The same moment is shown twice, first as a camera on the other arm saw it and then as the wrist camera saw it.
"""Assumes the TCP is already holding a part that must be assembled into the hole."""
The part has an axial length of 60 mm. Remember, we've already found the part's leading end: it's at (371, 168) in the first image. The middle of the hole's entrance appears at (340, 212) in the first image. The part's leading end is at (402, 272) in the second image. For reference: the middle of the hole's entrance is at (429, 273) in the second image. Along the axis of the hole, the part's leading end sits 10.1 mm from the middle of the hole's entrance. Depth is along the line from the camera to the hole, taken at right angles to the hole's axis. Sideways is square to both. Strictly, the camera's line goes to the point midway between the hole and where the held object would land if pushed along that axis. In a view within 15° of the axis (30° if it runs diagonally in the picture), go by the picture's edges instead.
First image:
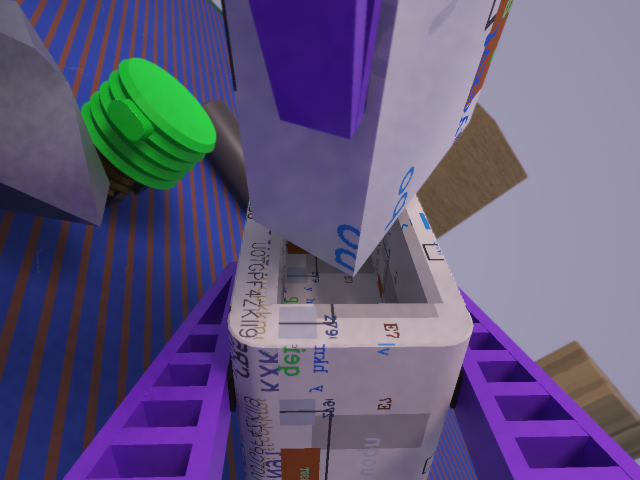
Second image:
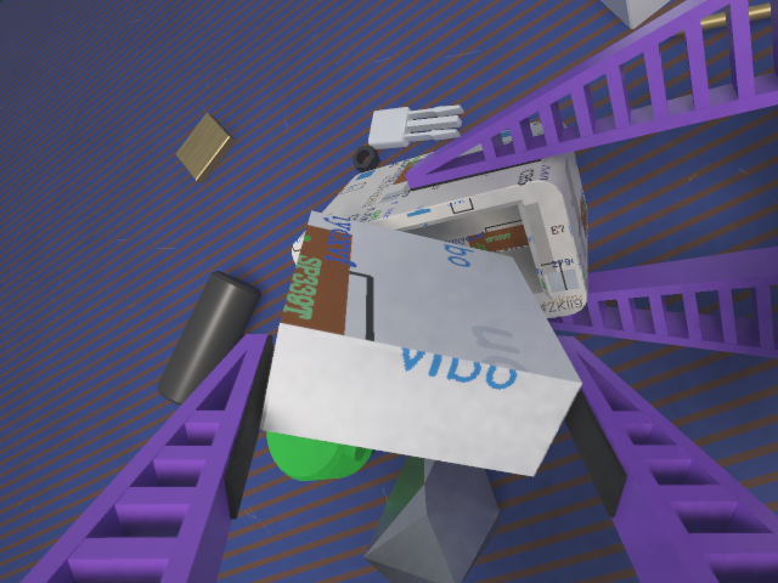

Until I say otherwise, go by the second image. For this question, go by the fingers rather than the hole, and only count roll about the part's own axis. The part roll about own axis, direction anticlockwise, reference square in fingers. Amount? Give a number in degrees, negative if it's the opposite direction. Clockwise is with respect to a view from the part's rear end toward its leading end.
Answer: -13
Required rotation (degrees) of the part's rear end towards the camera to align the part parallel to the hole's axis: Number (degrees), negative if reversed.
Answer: -13
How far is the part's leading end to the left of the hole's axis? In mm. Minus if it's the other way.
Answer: +7.1
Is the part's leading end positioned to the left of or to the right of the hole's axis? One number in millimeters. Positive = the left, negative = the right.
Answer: +7.1
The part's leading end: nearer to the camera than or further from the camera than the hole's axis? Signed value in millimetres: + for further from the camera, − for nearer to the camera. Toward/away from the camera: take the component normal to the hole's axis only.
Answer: -2.8
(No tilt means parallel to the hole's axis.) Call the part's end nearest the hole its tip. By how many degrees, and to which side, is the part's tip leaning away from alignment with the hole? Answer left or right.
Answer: 15 degrees, left
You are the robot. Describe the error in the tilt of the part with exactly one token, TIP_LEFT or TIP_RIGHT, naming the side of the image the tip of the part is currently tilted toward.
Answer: TIP_LEFT
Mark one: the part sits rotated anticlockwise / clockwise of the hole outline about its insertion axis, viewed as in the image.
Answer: clockwise
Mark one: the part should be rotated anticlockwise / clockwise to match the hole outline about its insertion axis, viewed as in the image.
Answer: anticlockwise
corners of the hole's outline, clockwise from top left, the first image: (284, 159), (380, 160), (430, 296), (276, 296)
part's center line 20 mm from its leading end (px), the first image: (383, 96)
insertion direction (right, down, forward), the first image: [-0.03, 0.83, 0.56]
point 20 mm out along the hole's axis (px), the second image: (412, 310)
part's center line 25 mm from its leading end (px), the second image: (408, 317)
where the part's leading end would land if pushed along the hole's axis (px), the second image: (411, 255)
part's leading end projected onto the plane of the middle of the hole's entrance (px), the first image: (367, 205)
